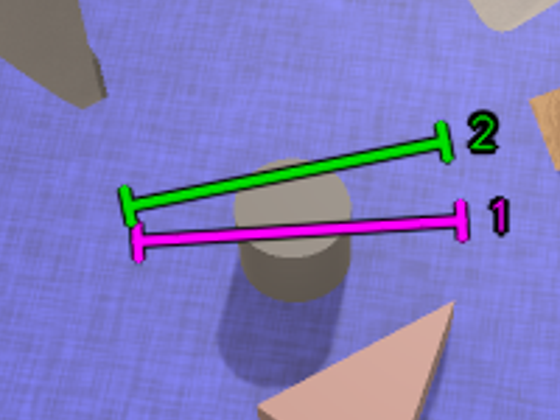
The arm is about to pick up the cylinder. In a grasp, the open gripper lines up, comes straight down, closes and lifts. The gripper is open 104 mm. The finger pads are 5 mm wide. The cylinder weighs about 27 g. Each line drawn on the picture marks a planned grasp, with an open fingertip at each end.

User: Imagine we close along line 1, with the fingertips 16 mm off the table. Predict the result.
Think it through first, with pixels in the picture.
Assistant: Open fingertips: [137, 241] and [461, 220]
Way in: clear.
The fingers overlap it by 12 mm from their tips.
Width at the pads: 36 mm
Once gripped, the pads press on it head-on.
Weight: about 27 g
Center of mass: [294, 231], 1 mm horizontally from the middle of where it's gripped
The pads can hold that.
Answer: It's held firmly, and lifts cleanly.
